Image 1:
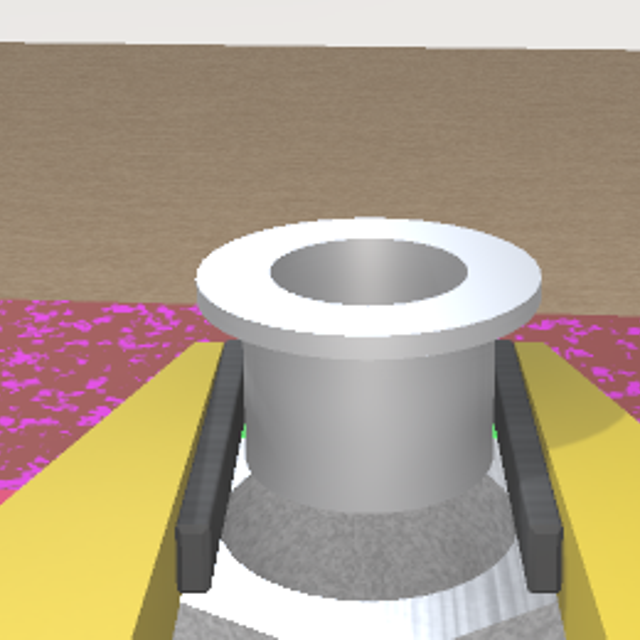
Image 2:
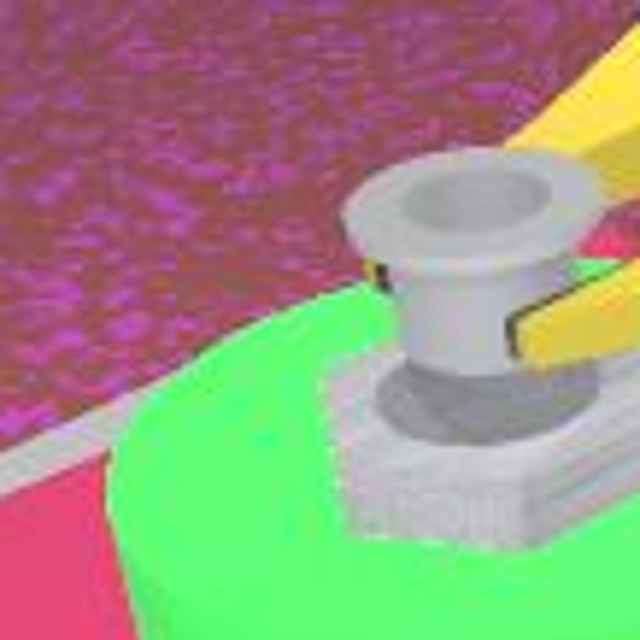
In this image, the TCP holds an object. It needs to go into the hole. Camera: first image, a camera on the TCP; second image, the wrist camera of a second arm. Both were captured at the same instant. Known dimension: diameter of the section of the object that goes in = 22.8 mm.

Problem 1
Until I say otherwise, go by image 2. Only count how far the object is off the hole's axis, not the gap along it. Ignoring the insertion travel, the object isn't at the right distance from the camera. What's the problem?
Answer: It's too far from the camera.

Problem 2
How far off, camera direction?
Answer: 1 mm too far from the camera.
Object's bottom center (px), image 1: [369, 449]
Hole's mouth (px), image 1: [368, 514]
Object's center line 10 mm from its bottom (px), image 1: [369, 346]
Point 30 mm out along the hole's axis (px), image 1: [367, 207]
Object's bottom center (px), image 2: [492, 329]
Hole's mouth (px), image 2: [488, 388]
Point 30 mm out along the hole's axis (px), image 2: [458, 163]
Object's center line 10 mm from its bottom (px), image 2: [482, 255]
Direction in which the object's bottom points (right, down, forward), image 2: [0.04, 0.83, 0.55]
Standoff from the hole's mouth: 7 mm
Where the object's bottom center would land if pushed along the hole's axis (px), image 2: [499, 382]
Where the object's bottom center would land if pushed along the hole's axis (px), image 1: [369, 524]
